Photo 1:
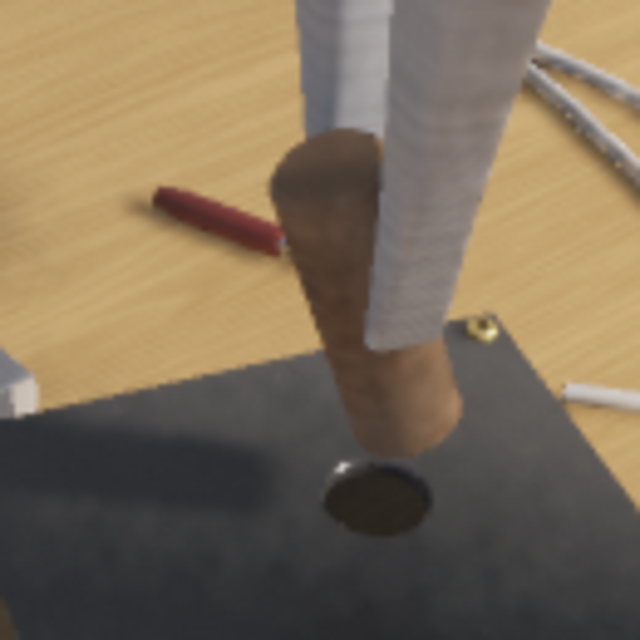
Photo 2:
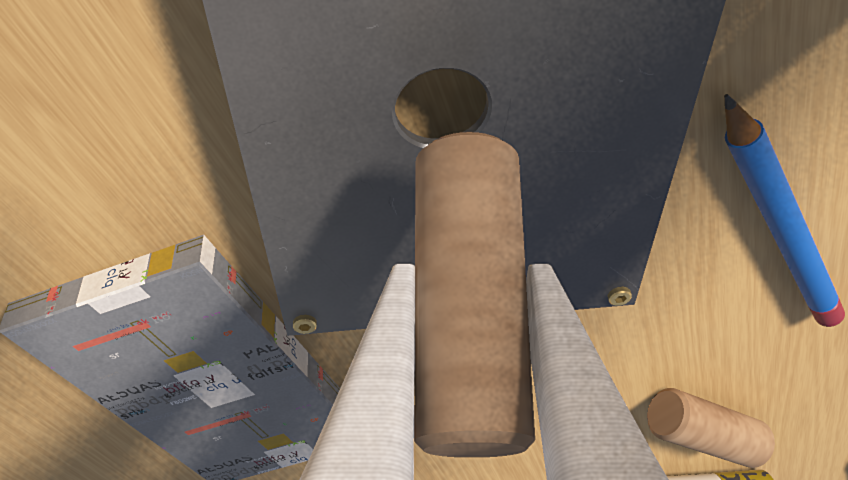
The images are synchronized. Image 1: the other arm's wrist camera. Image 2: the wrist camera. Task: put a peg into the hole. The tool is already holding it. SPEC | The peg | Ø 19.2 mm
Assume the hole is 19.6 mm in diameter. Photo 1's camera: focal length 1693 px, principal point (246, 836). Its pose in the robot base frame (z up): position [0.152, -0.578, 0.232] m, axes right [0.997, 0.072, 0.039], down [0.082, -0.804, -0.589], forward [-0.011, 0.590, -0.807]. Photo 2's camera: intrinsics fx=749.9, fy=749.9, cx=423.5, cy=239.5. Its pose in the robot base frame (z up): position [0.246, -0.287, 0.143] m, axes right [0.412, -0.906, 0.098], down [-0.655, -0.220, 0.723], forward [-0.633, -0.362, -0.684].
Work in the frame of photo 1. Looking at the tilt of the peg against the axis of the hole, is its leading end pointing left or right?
right
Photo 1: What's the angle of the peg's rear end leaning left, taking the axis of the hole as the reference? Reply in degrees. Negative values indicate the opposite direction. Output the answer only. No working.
20
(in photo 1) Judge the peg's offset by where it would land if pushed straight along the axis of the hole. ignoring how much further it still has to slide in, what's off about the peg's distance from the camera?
it's too close
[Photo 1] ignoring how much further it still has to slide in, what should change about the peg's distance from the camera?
make it farther
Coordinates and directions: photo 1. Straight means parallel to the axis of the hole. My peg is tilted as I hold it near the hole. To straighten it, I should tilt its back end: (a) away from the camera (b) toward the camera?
a
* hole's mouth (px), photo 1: (376, 497)
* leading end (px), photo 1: (408, 424)
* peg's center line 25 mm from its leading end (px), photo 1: (373, 313)
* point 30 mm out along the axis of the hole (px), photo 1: (394, 364)
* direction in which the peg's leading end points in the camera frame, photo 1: [0.31, 0.54, 0.79]
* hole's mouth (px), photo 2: (442, 110)
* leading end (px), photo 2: (466, 155)
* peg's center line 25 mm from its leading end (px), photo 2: (470, 280)
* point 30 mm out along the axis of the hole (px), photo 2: (461, 211)
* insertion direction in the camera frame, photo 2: [-0.10, -0.72, 0.68]
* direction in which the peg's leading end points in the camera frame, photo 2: [0.00, -0.91, 0.41]
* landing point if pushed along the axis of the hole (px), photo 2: (454, 97)
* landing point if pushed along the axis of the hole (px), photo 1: (397, 502)
